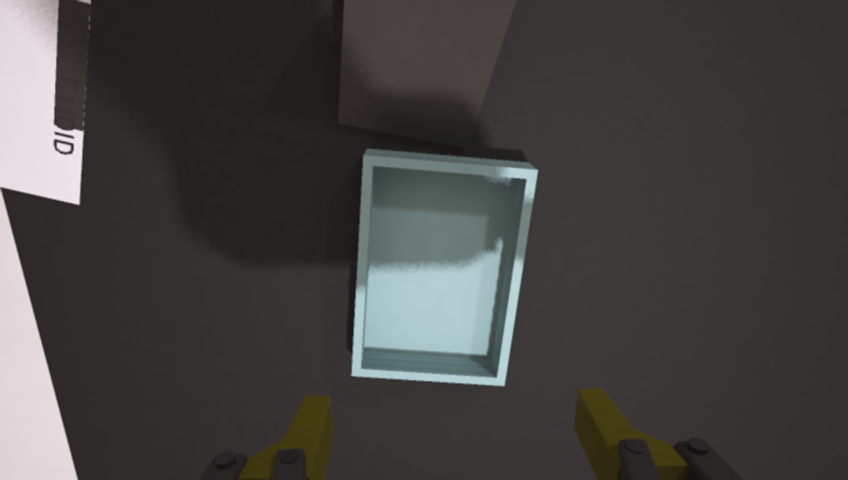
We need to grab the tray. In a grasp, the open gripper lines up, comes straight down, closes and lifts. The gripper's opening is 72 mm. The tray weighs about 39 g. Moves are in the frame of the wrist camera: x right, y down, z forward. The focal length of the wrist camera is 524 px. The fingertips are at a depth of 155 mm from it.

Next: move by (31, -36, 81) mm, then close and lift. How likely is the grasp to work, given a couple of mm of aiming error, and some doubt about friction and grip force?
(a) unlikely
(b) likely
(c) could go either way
b

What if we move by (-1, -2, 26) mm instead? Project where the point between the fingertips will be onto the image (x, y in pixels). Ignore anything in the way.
(447, 383)

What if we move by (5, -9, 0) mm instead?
(470, 381)

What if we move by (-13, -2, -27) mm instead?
(407, 440)

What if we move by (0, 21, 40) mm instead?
(448, 434)

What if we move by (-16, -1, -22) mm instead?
(397, 435)
